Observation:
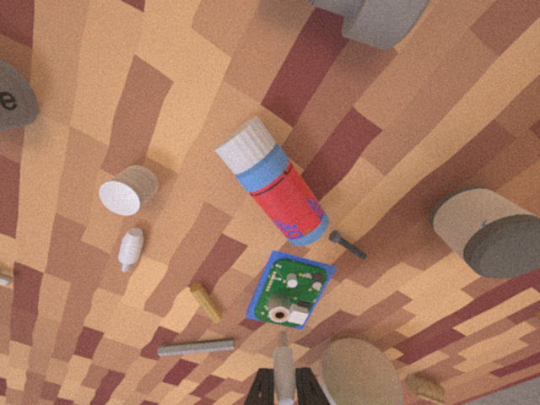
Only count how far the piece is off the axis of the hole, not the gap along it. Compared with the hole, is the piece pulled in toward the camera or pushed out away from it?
Pushed out

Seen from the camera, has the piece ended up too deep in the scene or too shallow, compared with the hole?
Too deep
